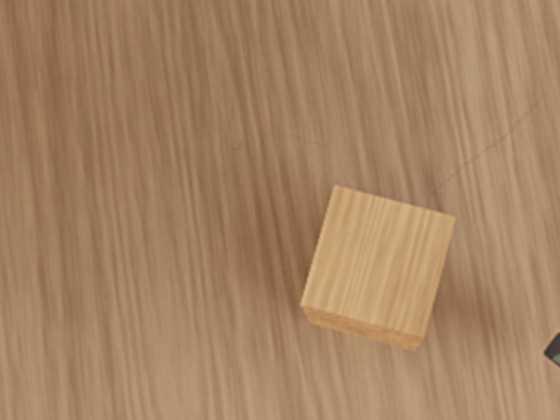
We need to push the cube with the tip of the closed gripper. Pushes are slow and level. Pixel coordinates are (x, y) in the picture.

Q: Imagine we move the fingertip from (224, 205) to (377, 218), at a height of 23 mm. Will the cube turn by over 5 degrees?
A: Yes.
